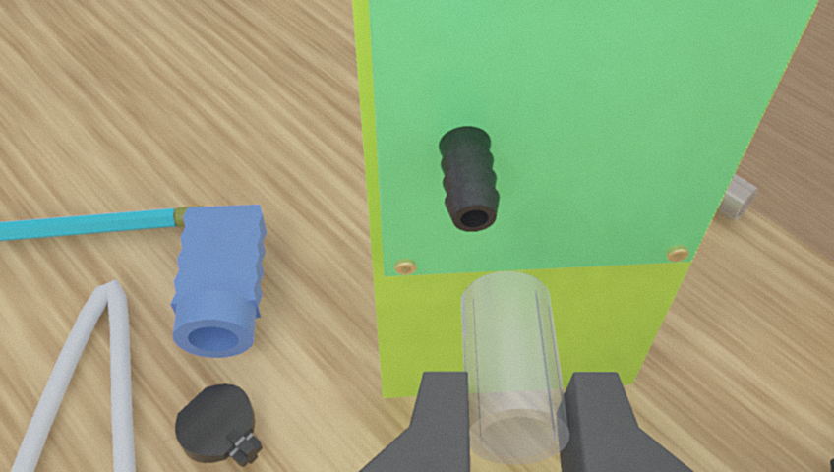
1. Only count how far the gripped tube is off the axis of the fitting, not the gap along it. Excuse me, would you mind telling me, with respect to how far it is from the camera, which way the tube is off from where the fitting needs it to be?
Too near the camera
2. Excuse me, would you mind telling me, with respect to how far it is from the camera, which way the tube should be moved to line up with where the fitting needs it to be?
Farther from the camera
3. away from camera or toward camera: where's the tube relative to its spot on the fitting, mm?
toward camera, 0.8 mm
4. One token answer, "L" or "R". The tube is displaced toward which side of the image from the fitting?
R
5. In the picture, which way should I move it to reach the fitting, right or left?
left
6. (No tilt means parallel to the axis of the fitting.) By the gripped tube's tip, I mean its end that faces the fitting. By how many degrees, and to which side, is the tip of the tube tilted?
3° to the right
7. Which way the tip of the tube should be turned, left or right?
It should be turned to the left.
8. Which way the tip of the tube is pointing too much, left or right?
It points too much to the right.
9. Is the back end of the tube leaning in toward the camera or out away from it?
toward
